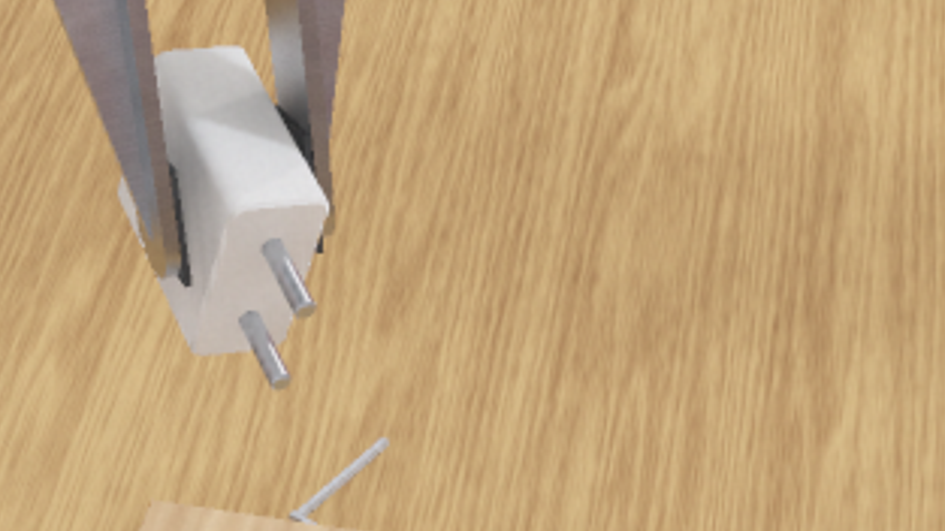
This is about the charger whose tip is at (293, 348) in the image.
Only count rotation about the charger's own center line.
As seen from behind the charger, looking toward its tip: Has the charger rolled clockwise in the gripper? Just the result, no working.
No
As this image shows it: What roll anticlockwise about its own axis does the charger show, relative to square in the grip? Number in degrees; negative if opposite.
-13
